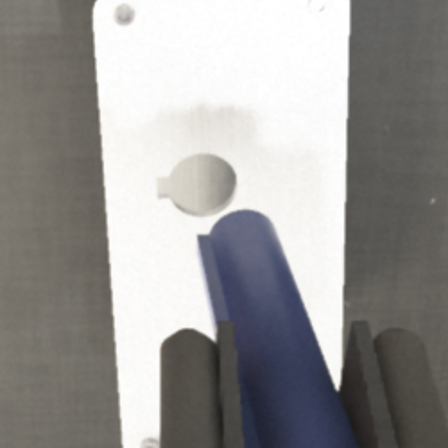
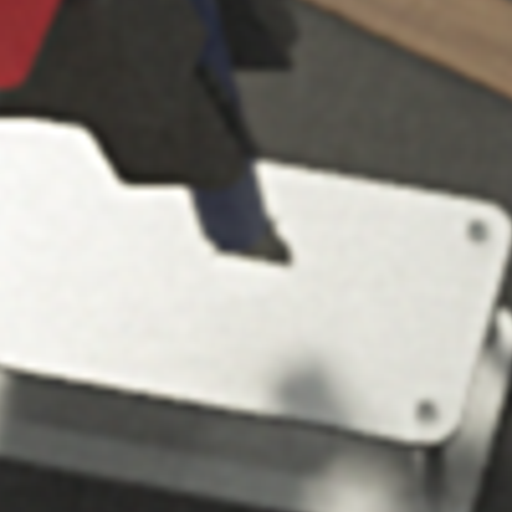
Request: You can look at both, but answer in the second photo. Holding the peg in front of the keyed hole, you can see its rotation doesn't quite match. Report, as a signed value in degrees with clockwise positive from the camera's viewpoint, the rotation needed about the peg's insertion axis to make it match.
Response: -3 degrees

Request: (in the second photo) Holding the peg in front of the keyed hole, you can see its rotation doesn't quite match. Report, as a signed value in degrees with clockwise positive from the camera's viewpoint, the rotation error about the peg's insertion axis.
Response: +3 degrees

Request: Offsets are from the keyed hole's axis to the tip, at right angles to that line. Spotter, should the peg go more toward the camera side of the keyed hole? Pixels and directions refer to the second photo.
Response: No

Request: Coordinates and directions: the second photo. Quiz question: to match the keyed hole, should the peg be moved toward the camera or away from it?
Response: Away from it

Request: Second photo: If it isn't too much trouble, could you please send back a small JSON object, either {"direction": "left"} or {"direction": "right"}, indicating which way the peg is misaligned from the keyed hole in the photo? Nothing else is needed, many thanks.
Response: {"direction": "left"}

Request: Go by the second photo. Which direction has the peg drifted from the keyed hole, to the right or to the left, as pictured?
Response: It has drifted to the left.
